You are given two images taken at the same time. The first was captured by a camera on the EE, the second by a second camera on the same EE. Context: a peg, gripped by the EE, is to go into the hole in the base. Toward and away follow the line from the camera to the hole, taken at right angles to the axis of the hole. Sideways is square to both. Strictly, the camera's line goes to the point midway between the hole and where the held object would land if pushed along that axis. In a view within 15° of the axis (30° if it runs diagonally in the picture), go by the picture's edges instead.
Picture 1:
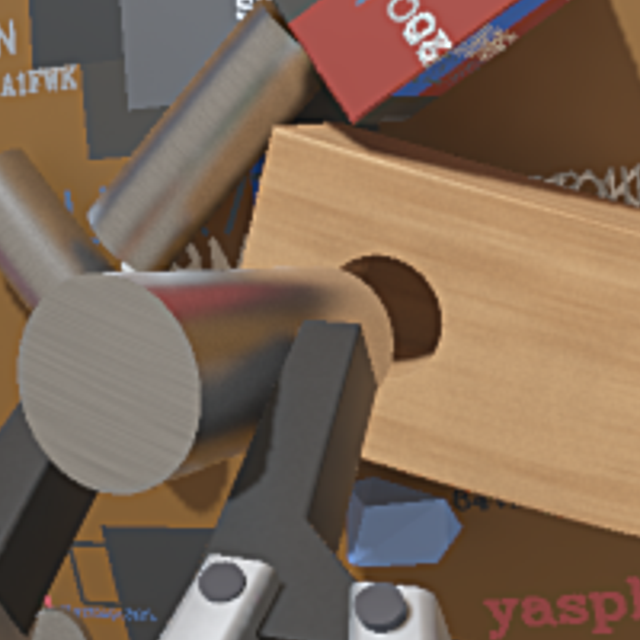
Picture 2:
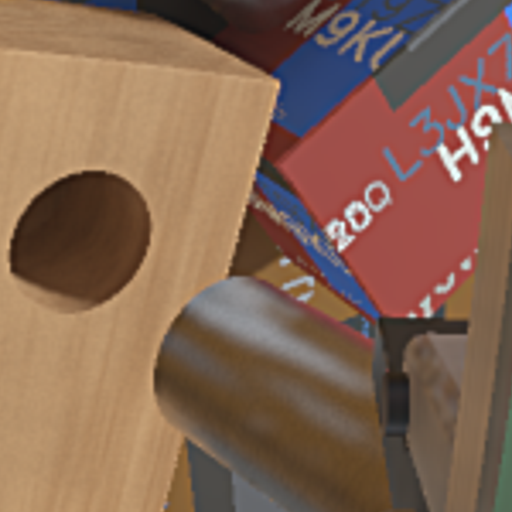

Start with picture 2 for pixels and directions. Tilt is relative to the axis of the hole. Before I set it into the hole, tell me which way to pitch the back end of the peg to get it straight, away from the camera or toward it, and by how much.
Toward the camera by 2°

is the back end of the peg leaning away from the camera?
yes

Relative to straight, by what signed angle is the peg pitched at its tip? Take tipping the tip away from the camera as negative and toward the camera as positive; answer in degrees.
+2°

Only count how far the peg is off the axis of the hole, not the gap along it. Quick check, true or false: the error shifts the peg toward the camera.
False

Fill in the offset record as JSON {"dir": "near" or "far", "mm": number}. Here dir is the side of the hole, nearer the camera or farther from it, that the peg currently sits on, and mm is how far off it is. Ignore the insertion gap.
{"dir": "far", "mm": 3}

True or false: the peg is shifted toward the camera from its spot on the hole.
False

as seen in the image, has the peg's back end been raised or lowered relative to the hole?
it's been raised.
